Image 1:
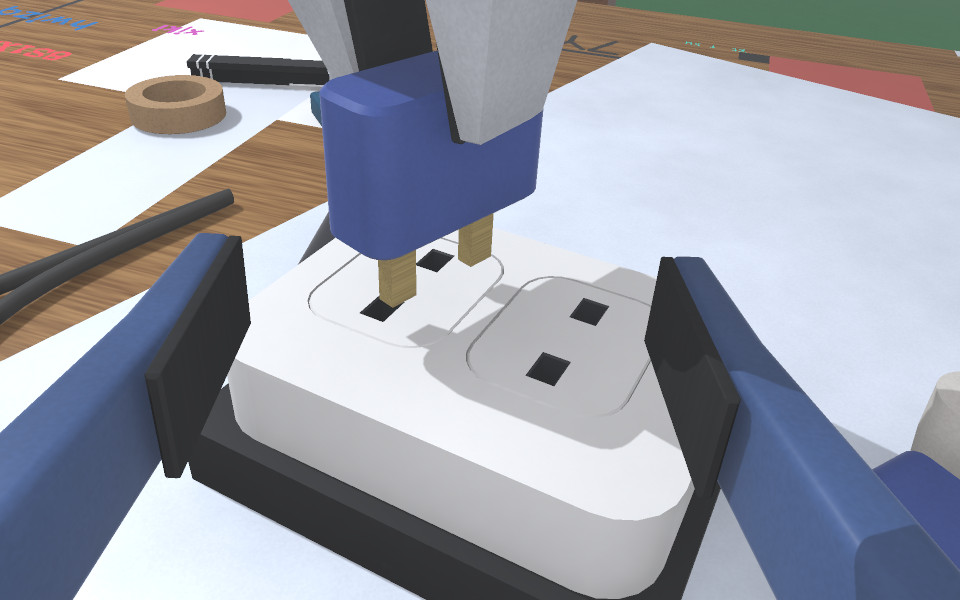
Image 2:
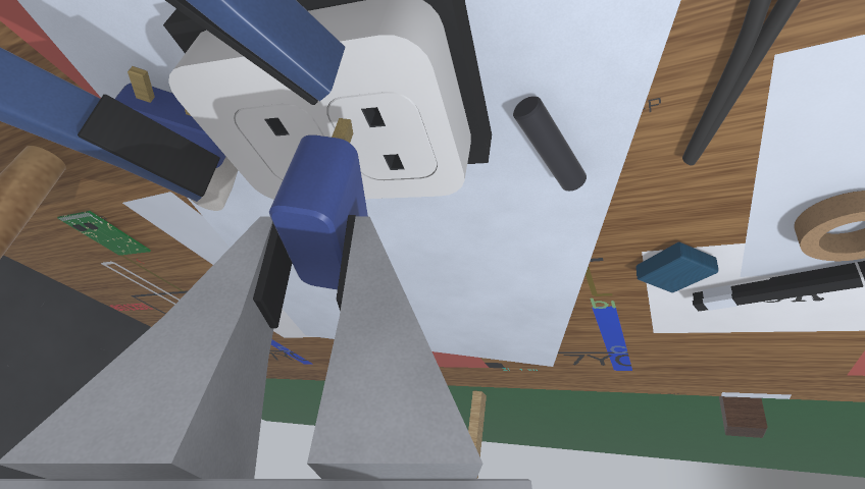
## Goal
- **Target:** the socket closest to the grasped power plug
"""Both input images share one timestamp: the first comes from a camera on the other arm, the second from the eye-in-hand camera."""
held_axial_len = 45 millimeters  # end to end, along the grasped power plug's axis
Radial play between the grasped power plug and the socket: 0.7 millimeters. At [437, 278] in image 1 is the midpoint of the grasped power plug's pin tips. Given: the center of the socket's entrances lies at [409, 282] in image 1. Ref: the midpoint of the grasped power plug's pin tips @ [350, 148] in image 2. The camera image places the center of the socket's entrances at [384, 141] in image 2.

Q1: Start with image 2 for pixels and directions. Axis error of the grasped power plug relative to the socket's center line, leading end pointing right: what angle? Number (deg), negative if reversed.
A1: 0

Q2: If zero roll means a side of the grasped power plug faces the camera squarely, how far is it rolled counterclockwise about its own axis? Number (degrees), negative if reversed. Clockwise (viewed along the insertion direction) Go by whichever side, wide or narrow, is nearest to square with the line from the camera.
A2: 20

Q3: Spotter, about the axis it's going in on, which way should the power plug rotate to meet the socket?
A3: Counterclockwise
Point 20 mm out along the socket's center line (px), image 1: [409, 203]
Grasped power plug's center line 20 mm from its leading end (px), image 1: [439, 193]
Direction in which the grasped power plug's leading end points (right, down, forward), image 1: [-0.04, 0.81, 0.58]
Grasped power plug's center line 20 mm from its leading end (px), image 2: [335, 192]
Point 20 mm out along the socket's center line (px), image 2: [371, 183]
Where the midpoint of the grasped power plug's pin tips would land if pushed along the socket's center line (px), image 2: [355, 134]
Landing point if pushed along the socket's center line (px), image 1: [437, 305]
